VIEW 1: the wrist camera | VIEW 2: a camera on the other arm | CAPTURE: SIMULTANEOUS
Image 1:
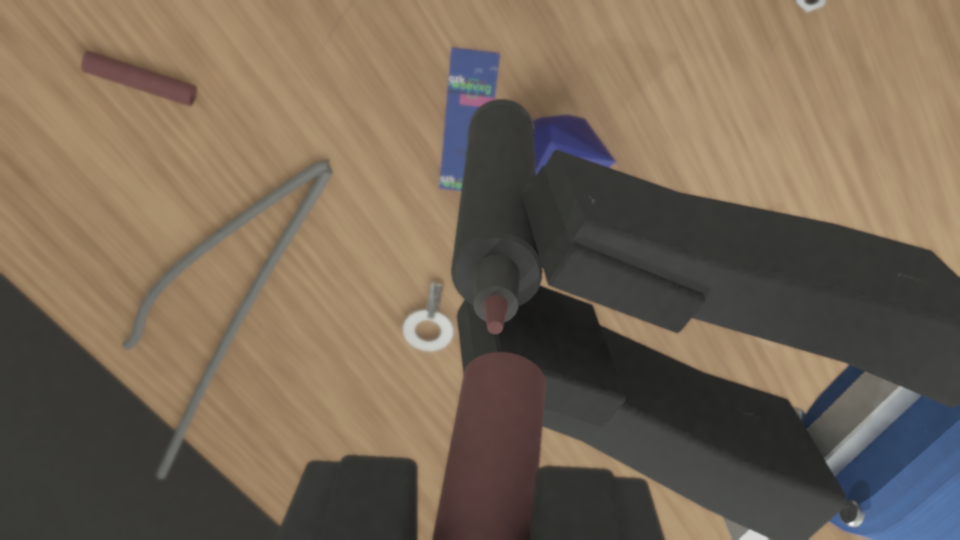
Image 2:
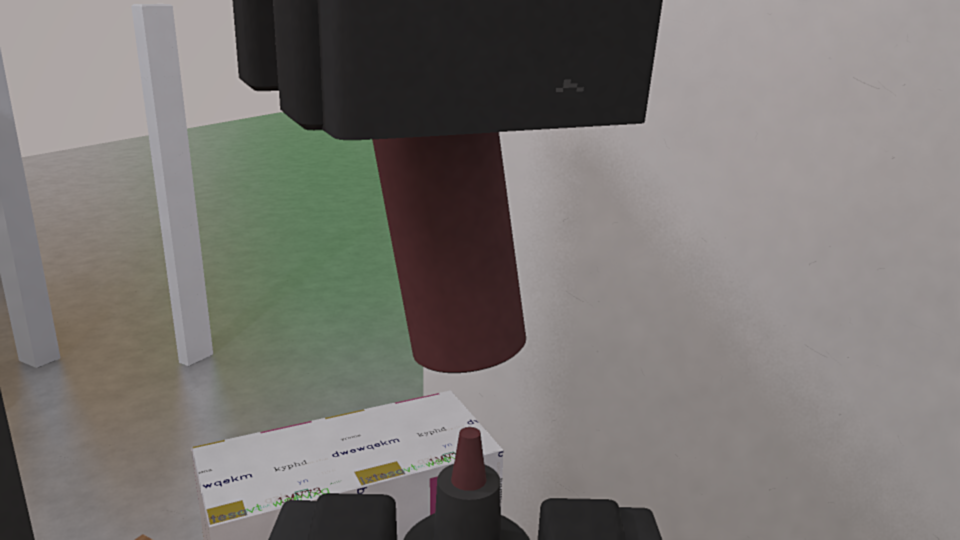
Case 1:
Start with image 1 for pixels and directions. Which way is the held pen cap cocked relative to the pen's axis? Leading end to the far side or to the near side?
Near side
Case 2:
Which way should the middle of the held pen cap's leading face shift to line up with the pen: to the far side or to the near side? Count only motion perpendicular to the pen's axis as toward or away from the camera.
Near side
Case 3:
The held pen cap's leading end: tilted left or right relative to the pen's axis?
Right
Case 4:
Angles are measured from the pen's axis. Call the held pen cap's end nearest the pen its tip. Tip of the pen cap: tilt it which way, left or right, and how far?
5° to the left
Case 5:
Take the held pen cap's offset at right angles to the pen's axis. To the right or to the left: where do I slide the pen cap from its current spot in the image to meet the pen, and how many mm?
To the left, 1.5 mm
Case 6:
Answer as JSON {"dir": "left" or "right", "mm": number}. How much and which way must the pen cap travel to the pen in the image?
{"dir": "left", "mm": 1.5}
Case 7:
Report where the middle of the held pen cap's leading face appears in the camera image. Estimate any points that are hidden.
(504, 380)
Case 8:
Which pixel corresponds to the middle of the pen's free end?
(495, 327)
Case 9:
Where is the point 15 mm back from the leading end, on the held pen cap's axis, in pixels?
(492, 473)
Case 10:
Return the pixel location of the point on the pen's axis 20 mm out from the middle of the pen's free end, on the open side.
(492, 422)
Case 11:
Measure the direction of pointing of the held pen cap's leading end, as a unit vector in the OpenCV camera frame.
[0.12, -0.63, 0.77]
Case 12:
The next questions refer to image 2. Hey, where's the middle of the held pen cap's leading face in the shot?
(469, 347)
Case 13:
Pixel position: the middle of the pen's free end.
(469, 432)
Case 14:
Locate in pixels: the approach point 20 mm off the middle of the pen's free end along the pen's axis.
(474, 251)
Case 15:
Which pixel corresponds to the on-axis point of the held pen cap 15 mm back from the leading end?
(446, 198)
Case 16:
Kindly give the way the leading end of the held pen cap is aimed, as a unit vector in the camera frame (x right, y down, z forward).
[0.14, 0.93, 0.33]
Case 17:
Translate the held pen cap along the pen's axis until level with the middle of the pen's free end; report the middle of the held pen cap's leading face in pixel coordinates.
(467, 441)
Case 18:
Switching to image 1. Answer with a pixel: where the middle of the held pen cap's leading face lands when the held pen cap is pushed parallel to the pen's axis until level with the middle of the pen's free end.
(505, 333)
